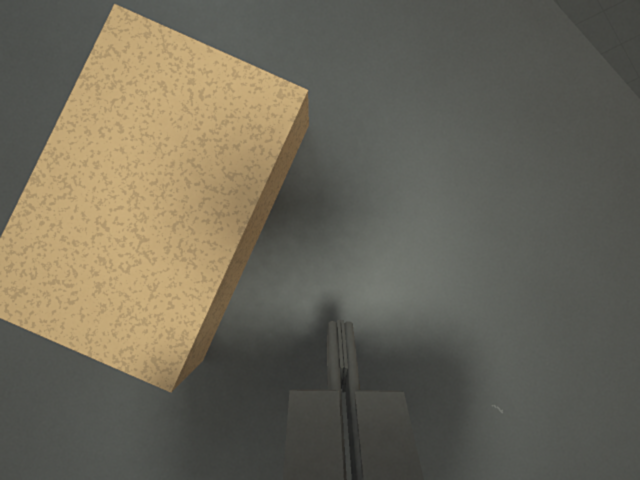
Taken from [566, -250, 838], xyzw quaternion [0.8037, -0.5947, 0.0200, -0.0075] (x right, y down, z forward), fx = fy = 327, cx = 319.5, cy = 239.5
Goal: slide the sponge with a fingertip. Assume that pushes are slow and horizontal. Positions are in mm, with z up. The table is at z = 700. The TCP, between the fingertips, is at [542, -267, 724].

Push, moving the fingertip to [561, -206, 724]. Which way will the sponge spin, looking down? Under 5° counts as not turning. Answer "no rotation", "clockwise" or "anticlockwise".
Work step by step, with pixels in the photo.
The push goes from [339, 332] to [189, 227].
In the photo, it goes mostly left.
The center of mass is at [163, 201]. Projected to the push's height, it's at [152, 197].
The push's line passes through the center of mass.
Pushing left, through the center of mass, slides it with almost no turn.
Answer: no rotation
